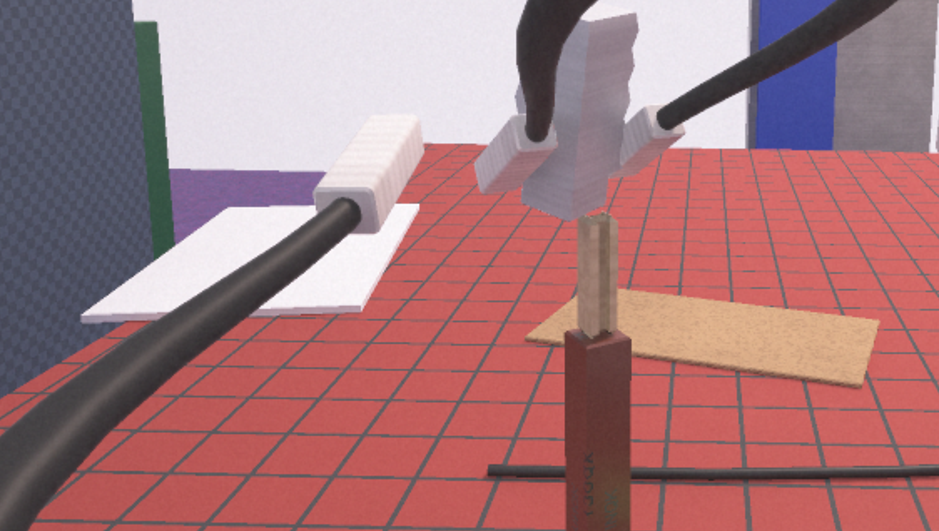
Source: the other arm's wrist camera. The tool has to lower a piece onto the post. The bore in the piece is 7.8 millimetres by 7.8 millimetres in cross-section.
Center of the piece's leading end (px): (563, 203)
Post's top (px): (597, 214)
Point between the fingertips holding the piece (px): (558, 168)
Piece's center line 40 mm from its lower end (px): (579, 37)
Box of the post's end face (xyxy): [583, 211, 611, 218]
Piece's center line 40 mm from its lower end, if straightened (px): (562, 31)
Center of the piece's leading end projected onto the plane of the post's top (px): (563, 220)
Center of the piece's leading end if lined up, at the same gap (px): (597, 198)
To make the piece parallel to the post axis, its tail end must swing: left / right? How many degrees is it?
Left, 6 deg
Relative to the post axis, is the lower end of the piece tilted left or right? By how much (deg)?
Left, 6 deg
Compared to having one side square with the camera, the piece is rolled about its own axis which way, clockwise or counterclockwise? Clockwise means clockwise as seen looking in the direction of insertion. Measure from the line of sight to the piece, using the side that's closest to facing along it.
Clockwise
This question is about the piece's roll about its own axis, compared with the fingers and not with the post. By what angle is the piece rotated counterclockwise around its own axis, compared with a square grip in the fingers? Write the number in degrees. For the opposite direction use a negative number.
27
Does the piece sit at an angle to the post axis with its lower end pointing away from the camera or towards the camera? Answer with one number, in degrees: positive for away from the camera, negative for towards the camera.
10
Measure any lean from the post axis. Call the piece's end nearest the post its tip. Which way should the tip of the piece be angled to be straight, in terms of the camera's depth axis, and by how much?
Toward the camera, 10°
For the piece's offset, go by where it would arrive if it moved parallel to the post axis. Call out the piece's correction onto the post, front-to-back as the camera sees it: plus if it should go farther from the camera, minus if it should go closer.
+4.6 mm
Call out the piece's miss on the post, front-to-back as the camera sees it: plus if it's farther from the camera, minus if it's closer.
-4.6 mm
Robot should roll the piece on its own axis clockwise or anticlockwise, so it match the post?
clockwise
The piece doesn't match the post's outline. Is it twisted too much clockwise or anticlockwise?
anticlockwise
